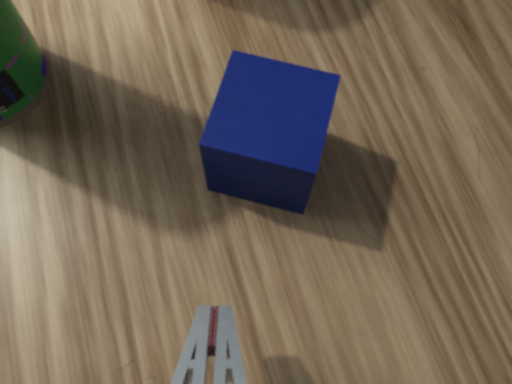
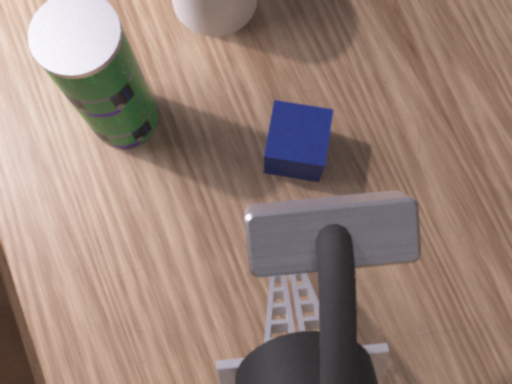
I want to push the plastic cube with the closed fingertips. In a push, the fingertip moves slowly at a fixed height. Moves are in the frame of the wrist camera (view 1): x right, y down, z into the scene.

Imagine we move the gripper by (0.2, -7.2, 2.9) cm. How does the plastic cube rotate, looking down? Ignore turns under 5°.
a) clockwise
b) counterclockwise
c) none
a

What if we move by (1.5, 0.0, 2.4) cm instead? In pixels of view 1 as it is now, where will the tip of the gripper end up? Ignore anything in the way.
(259, 295)

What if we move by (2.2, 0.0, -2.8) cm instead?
(287, 336)
